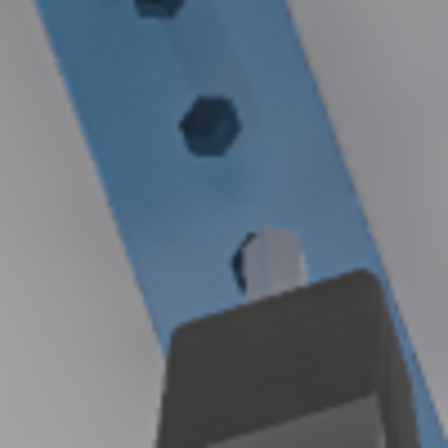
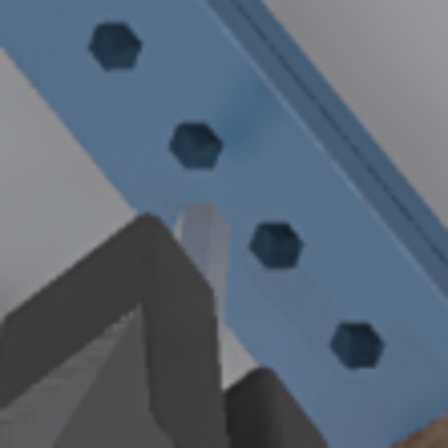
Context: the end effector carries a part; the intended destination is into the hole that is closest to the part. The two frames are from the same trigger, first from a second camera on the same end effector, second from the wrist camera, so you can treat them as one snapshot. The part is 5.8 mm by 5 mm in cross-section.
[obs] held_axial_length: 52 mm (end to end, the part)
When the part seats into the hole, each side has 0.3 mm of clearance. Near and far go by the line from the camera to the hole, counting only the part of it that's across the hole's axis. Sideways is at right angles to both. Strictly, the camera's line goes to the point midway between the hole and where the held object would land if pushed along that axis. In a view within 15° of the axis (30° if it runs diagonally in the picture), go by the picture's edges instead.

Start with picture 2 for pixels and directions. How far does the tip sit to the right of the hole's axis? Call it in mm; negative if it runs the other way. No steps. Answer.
3.5
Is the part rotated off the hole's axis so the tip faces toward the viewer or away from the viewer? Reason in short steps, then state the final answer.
If it were straight, the part would be seen about 35° from end-on
It's seen about 24° from end-on
Its back end leans 35 - 24 = 11° toward the viewer, so its tip points away from the viewer
=> away
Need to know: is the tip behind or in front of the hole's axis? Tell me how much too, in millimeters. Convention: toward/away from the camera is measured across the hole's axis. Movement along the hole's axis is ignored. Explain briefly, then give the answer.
Picture 2: tip at [201, 226], hole at [195, 146]
Picture 1: tip at [273, 253], hole at [261, 263]
Let g be the gap along the axis, d the offset away from picture 2's camera, and s the offset to the right in picture 2
s ≈ 3.5 mm
In picture 2 it looks 6.9 mm out along the axis: 0.53 g + 0.85 d - 0.02 s = 6.9
In picture 1 it looks -0.1 mm out along the axis: 0.45 g - 0.34 d - 0.82 s = -0.1
Solving: g = 8.4 mm, d = 3.0 mm
=> behind, 3.0 mm
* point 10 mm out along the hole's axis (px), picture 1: [288, 311]
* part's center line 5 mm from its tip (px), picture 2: [199, 248]
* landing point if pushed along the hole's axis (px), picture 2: [216, 181]
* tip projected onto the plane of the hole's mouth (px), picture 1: [251, 216]
